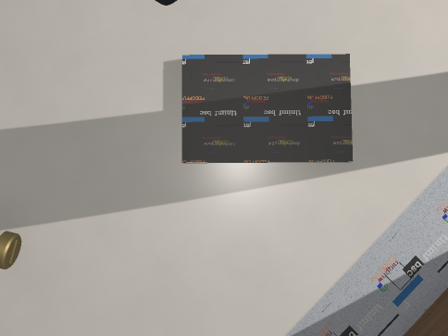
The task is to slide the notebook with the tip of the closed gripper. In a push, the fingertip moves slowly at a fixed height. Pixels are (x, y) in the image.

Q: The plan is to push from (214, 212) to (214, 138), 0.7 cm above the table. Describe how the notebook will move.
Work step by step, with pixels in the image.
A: In the image, it goes mostly up.
The center of mass is at (266, 108).
The push's line passes left of the center of mass.
Pushing up, left of the center of mass, turns it clockwise.
Answer: It slides, and turns clockwise by about 15° (seen from above).
